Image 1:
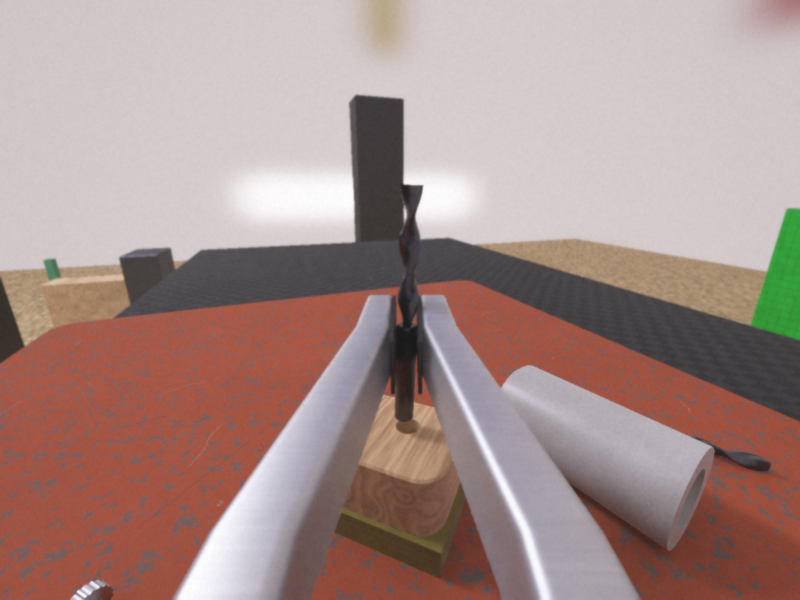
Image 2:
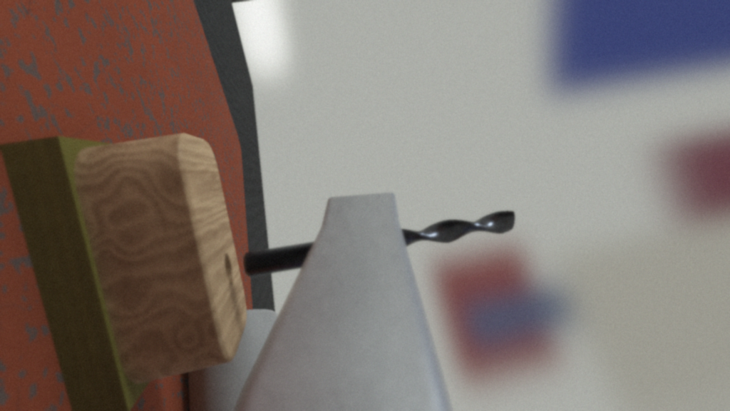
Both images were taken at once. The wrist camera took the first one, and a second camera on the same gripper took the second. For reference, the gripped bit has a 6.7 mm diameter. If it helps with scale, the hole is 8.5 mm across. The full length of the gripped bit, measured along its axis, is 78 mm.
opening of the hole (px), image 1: [408, 425]
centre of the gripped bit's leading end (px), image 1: [403, 417]
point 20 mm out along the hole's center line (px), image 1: [408, 376]
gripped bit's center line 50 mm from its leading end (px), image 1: [408, 279]
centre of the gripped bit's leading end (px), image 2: [245, 265]
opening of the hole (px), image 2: [229, 269]
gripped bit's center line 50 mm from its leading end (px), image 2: [422, 235]
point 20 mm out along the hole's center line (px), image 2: [302, 254]
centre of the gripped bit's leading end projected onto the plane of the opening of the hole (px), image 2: [227, 268]
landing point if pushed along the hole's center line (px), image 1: [403, 428]
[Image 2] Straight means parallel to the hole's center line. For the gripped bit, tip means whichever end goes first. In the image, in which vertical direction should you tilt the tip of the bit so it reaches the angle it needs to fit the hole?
Down
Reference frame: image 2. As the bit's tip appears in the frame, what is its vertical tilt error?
Tip tilted up
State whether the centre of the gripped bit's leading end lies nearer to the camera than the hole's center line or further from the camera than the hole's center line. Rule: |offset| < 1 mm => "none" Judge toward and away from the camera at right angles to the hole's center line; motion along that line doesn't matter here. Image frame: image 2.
nearer
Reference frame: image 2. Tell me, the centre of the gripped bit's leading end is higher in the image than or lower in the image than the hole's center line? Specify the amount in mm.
0 mm
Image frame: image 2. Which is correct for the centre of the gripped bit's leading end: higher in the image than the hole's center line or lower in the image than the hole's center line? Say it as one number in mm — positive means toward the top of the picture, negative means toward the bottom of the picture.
0
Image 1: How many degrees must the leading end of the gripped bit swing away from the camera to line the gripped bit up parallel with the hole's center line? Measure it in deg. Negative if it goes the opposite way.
-1
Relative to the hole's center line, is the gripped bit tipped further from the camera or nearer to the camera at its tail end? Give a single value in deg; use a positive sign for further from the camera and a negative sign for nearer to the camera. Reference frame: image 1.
-1
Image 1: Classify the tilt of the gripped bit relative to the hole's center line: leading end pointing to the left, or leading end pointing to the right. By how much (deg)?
left, 2°
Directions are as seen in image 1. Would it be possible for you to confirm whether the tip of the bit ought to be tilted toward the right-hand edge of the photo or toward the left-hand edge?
It ought to be tilted toward the right-hand edge.
